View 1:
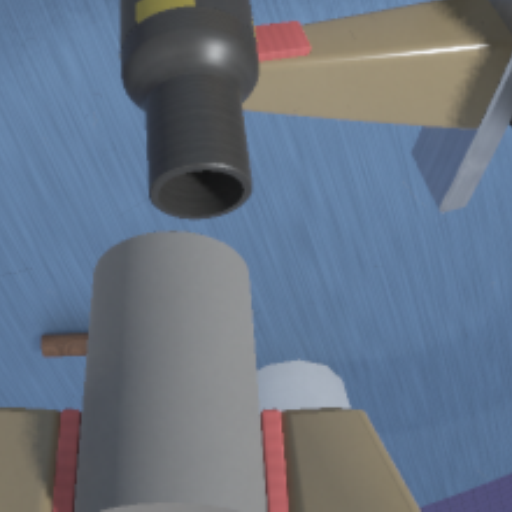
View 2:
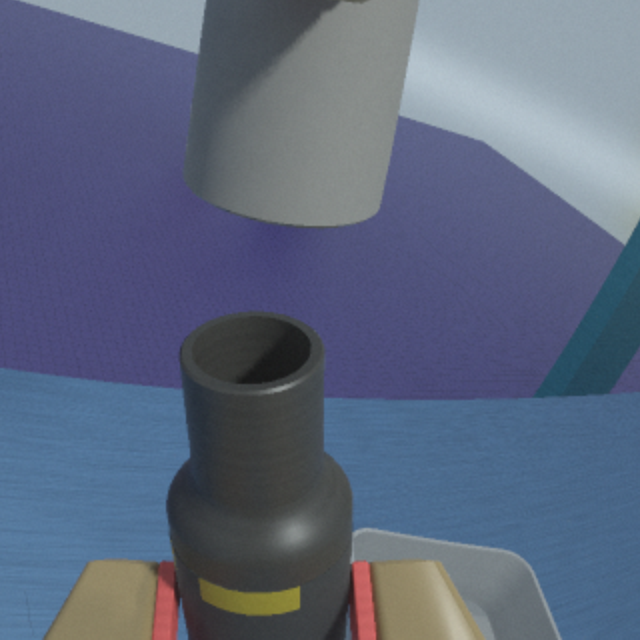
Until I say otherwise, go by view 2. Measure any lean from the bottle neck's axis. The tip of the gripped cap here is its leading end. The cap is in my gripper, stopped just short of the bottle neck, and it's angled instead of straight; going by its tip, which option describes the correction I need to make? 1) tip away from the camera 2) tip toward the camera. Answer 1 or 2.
1
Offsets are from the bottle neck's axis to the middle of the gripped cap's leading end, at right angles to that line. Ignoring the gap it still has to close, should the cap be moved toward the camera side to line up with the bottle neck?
Yes
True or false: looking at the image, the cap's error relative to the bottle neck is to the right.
True
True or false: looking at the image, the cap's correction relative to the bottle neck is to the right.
False
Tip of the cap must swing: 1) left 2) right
2
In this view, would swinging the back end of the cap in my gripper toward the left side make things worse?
No
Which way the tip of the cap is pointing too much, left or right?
It points too much to the left.
